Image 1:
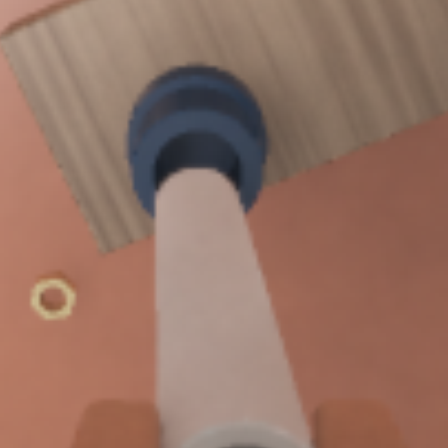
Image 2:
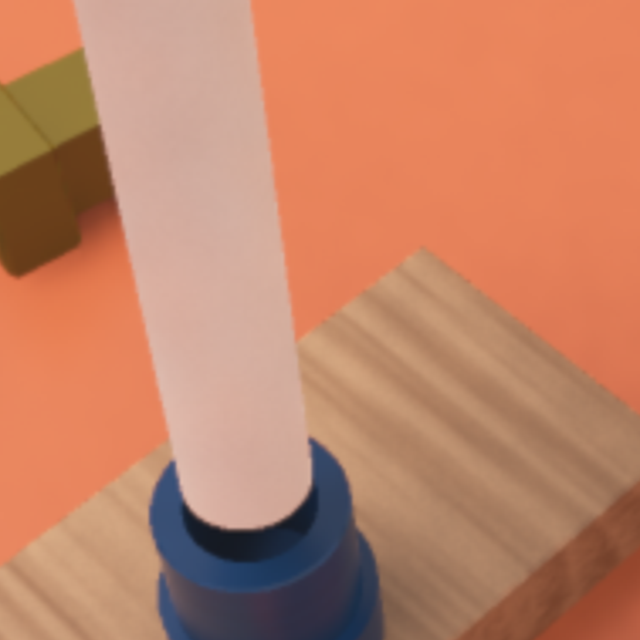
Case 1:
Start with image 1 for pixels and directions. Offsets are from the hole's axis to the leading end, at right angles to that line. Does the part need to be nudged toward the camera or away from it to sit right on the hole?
Toward it
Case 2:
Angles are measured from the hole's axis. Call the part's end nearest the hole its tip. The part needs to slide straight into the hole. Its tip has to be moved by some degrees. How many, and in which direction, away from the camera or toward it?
3 degrees, toward the camera.
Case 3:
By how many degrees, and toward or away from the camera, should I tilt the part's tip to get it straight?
3 degrees, toward the camera.
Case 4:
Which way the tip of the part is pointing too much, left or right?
It points too much to the left.
